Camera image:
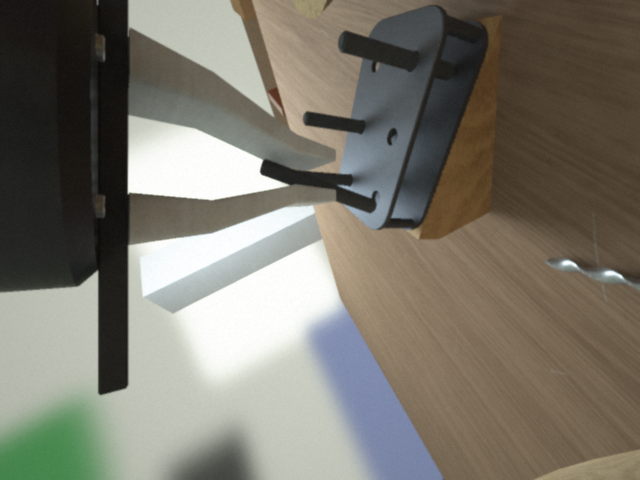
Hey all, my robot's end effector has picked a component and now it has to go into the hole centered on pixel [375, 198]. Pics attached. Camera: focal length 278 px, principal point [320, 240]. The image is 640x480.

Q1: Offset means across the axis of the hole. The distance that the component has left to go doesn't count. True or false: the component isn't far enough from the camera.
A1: True
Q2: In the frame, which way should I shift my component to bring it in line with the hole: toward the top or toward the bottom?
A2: top
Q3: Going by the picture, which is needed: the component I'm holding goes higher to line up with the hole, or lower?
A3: higher
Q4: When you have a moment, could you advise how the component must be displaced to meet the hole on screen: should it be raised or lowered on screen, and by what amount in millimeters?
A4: Raised, 4.1 mm
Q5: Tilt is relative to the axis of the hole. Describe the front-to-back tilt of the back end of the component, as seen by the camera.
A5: Leaning away from the camera
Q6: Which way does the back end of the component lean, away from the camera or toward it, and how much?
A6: Away from the camera, 4 degrees.
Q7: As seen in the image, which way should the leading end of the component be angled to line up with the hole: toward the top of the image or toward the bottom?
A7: top
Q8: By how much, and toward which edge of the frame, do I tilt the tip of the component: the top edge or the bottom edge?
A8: 16° toward the top edge
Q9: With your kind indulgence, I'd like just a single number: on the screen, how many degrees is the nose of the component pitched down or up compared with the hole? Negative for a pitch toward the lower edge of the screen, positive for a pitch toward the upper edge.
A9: -16°
